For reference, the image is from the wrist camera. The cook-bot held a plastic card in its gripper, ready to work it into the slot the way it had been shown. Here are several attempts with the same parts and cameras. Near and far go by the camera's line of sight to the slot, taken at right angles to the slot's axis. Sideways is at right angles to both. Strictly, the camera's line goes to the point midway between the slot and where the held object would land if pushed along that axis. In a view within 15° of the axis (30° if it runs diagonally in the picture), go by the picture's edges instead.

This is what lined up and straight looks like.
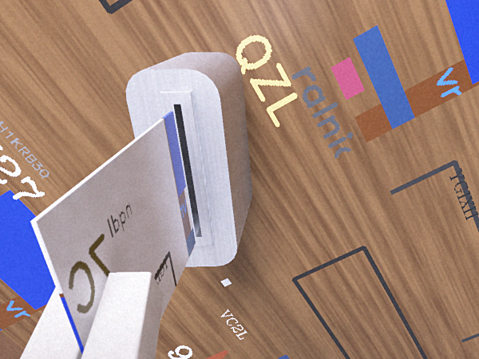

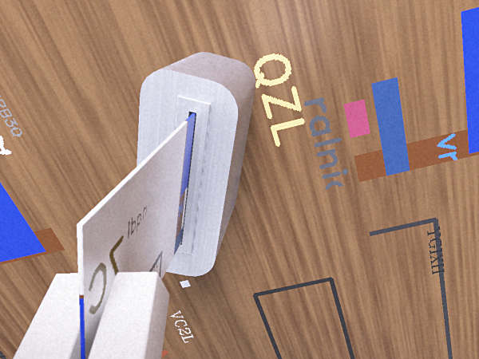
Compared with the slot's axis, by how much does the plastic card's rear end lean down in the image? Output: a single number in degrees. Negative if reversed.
0

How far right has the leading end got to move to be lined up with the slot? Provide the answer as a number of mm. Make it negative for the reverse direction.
-0.7

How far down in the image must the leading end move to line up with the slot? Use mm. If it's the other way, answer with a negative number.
0.5

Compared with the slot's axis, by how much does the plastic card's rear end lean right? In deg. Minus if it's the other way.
0

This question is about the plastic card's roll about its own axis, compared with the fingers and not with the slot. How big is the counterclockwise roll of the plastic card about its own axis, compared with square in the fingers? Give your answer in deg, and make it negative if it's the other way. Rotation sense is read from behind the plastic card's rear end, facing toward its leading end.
-15

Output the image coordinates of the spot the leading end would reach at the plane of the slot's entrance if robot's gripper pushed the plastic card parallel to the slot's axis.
(186, 182)

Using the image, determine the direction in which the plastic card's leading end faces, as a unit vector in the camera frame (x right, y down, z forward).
[-0.03, -0.49, 0.87]

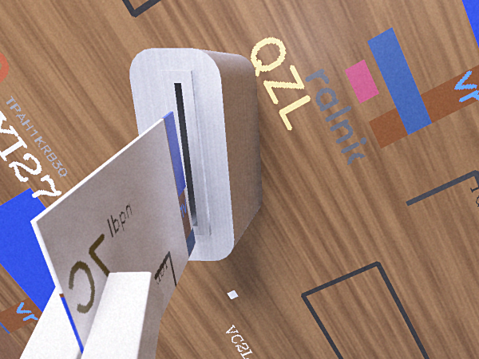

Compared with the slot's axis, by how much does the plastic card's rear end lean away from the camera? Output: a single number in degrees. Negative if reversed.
-1

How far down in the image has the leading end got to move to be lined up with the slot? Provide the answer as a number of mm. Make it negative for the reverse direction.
-6.9

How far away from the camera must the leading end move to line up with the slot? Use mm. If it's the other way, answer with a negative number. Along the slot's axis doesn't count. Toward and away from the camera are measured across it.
-3.9

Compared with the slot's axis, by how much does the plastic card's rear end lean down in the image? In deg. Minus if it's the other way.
9

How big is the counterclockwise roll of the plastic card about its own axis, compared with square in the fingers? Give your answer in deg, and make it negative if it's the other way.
0

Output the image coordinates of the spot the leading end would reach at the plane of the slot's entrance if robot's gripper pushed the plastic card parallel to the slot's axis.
(189, 179)

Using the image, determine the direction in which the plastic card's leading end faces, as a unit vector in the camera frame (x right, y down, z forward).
[-0.03, -0.49, 0.87]

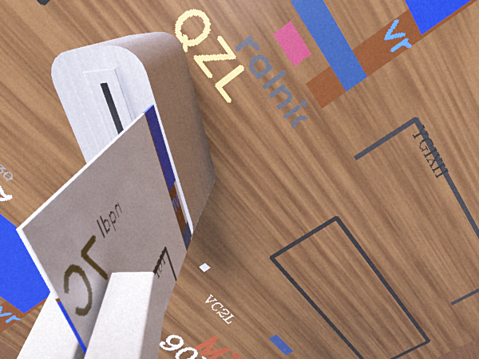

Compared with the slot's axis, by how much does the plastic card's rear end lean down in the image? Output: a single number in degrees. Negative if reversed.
1

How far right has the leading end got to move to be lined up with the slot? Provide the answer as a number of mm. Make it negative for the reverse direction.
-19.2

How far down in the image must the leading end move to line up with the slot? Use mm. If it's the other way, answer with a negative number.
-4.4

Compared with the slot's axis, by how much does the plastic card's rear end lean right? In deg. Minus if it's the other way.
1

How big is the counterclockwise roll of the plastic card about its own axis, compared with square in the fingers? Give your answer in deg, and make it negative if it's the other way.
5

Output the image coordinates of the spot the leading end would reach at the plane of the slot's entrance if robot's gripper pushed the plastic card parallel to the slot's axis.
(180, 165)

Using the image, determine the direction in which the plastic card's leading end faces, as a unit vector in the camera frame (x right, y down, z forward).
[-0.07, -0.52, 0.85]

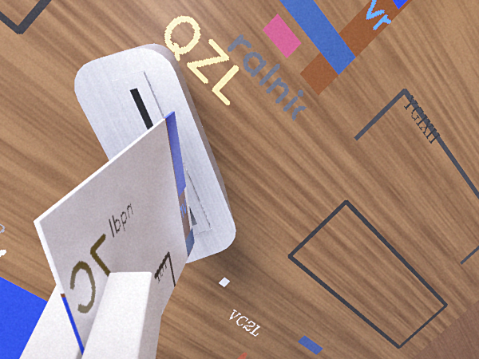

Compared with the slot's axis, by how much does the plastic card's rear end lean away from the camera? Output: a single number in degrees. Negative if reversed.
6

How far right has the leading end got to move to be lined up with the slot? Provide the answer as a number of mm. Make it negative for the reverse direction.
-7.0

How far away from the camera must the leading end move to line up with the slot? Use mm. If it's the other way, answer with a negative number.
-5.8

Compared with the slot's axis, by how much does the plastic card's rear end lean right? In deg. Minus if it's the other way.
-14

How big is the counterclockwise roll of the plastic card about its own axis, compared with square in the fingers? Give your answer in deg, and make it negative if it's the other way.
-1

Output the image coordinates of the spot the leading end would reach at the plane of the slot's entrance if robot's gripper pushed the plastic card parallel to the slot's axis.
(184, 179)

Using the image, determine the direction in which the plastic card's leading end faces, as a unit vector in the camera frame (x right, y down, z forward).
[-0.03, -0.49, 0.87]

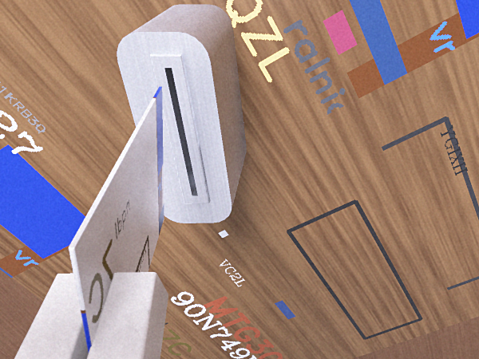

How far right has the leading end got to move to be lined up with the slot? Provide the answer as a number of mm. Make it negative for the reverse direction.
2.7

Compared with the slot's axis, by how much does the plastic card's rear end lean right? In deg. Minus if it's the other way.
5

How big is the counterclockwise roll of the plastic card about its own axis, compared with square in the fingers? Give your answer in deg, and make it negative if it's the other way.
-12

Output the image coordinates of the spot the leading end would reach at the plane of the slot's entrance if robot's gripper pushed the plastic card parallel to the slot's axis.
(176, 135)

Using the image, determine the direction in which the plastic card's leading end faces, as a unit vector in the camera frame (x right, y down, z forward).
[-0.12, -0.61, 0.78]

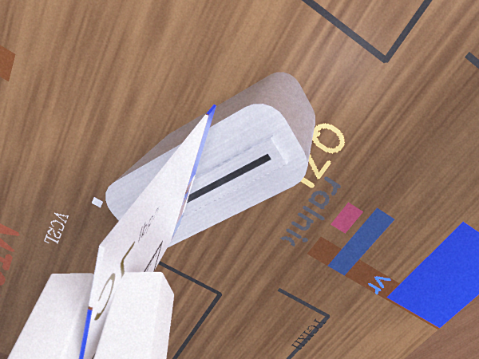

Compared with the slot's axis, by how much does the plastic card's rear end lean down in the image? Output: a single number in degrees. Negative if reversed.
2

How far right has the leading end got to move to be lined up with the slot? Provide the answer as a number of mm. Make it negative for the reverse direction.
3.9

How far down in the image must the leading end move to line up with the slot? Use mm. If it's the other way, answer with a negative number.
7.9

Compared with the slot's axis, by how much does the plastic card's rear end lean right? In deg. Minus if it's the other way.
1

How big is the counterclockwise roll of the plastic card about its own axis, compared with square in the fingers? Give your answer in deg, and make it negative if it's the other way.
-24

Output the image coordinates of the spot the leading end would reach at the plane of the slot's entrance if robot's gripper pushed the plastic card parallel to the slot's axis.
(196, 168)

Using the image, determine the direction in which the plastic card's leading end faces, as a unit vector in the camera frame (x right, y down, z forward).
[0.02, -0.56, 0.83]

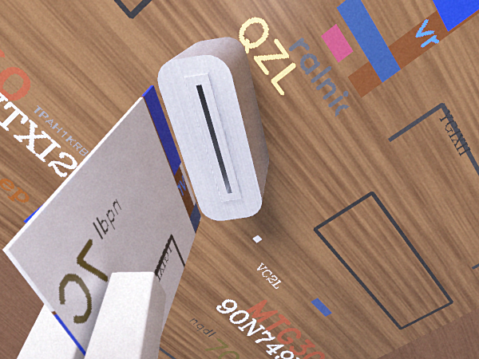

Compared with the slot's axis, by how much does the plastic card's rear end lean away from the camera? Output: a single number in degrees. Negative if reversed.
5

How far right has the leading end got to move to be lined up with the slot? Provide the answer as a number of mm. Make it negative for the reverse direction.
9.6

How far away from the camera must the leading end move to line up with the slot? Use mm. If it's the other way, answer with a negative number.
8.9

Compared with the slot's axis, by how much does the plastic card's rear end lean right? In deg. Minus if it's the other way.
3

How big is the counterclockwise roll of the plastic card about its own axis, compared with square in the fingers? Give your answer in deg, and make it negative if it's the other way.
7

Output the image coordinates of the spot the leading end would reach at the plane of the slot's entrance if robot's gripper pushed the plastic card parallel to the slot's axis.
(206, 117)

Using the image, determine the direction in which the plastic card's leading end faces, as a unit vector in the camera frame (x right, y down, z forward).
[-0.03, -0.62, 0.79]
